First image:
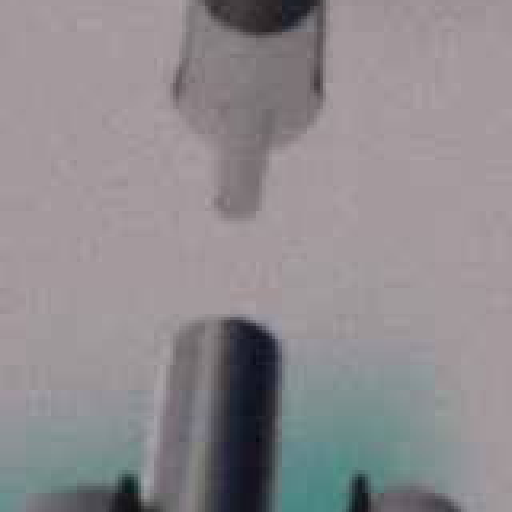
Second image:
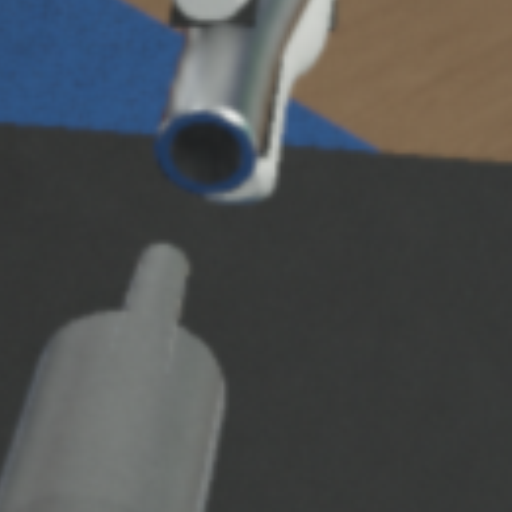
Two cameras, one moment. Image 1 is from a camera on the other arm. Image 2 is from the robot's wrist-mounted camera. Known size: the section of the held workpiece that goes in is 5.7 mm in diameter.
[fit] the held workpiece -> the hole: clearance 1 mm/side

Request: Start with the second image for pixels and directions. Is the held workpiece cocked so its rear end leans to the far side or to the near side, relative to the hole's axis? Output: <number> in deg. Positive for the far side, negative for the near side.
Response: 0
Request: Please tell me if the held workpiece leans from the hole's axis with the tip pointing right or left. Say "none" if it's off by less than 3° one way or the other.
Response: none
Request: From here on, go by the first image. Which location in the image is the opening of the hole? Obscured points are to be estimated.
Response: [224, 357]
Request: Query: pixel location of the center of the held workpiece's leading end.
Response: [237, 203]
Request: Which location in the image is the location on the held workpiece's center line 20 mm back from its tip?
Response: [248, 92]
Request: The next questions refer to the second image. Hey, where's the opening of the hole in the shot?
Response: [206, 153]
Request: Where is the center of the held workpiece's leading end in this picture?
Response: [163, 264]
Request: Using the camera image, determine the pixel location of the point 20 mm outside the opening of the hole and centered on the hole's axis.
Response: [180, 258]
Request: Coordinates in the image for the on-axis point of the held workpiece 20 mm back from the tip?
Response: [130, 390]
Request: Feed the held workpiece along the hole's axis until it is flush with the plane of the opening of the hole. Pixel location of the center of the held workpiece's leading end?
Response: [192, 152]
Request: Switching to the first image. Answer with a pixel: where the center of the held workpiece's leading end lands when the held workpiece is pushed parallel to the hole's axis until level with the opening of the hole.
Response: [221, 346]
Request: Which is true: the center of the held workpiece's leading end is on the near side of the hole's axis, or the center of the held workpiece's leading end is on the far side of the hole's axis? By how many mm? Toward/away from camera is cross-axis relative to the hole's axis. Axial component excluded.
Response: Near side, 1 mm
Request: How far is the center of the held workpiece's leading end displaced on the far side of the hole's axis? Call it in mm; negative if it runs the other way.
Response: -1
